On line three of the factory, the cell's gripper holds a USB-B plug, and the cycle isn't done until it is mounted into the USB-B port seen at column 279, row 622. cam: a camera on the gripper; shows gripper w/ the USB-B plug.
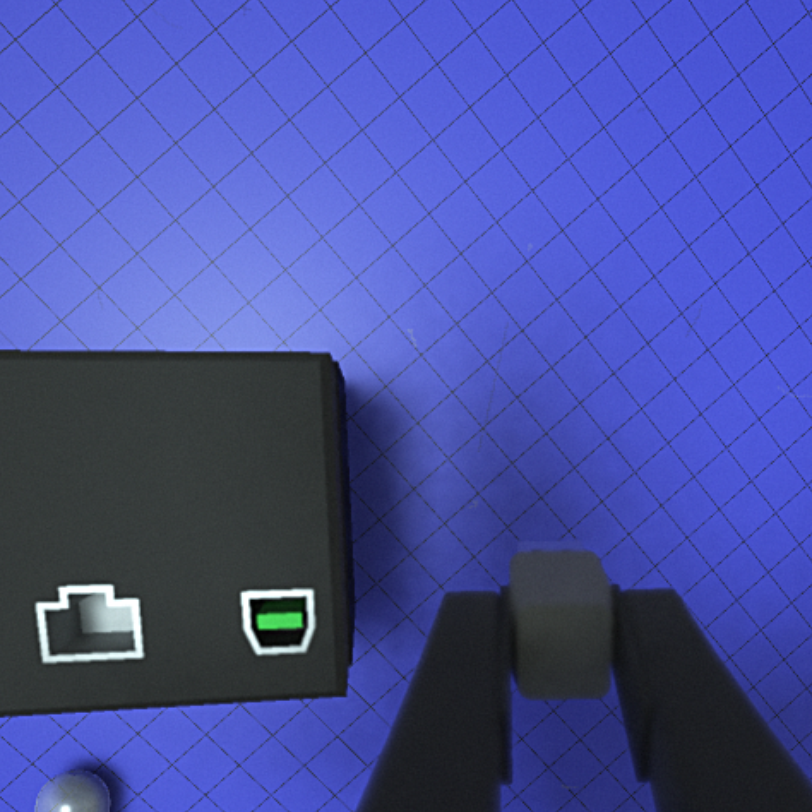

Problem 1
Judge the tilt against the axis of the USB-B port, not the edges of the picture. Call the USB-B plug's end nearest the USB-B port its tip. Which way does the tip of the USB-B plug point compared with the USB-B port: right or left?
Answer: Right
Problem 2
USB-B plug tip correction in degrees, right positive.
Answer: -9
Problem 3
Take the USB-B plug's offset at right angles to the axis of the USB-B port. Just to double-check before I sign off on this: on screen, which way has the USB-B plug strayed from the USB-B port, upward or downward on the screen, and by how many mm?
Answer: Upward, 11 mm
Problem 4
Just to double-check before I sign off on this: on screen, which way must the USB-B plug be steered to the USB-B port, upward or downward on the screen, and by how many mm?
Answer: Downward, 11 mm
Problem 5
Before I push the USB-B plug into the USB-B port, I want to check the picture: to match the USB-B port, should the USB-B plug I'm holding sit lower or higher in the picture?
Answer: lower
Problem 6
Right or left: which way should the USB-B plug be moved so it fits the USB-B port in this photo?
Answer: left
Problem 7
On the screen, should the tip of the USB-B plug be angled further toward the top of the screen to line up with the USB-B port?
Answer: No
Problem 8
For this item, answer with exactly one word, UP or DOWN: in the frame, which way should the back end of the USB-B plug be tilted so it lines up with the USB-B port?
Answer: UP
